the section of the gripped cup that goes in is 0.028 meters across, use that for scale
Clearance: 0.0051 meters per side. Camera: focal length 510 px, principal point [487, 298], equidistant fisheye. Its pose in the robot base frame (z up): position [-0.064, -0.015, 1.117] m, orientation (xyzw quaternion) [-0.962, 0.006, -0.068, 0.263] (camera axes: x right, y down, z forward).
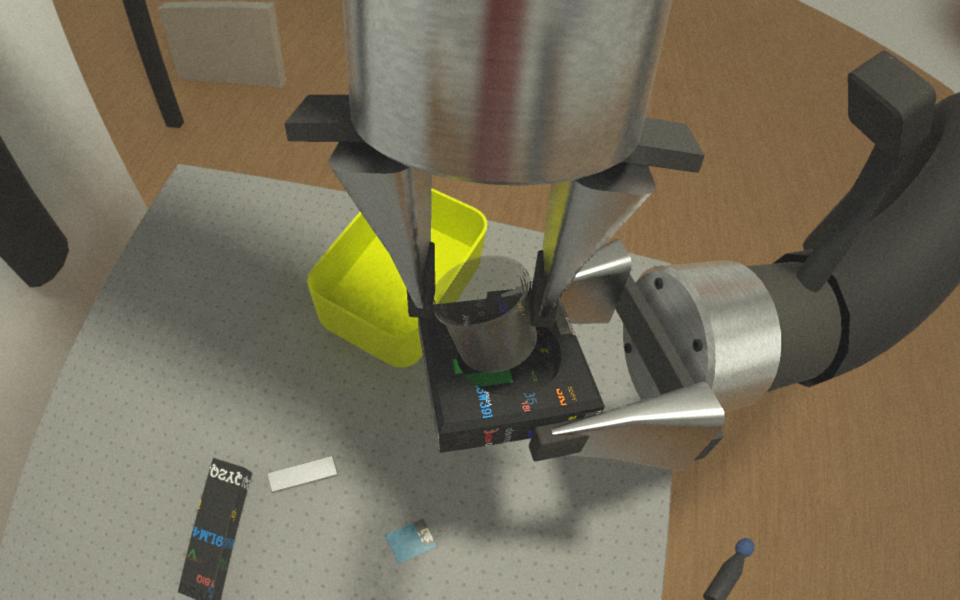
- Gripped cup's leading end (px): [497, 340]
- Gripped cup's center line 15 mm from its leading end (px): [487, 311]
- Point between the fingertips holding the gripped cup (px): [481, 307]
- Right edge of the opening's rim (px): [561, 358]
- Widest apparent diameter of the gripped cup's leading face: 79 px
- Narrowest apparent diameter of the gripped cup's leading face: 58 px
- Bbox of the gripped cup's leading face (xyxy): [459, 312, 536, 372]
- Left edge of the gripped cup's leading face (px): [460, 343]
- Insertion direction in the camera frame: [-0.06, 0.69, 0.72]
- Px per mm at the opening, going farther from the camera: 2.2
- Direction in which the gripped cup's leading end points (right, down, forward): [0.24, 0.70, 0.67]
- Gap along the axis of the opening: 5.0 mm
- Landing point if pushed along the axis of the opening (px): [496, 349]
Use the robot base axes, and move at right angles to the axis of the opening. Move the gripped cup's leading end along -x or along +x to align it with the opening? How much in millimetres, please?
4.3 mm +x
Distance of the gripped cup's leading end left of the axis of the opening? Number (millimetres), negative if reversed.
4.5
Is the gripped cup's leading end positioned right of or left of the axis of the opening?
Left
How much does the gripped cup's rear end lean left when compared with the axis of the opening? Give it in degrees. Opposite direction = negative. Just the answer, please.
17.3
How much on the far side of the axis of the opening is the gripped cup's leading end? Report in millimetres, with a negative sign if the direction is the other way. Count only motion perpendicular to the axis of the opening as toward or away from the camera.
0.2
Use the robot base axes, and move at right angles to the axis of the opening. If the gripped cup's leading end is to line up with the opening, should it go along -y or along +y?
-y
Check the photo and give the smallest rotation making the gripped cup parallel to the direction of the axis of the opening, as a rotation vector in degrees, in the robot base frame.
[4, 16, -4]
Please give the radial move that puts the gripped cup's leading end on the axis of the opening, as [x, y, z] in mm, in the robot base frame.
[4.3, -1.0, 0.5]
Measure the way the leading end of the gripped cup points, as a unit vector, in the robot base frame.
[0.34, -0.28, -0.90]
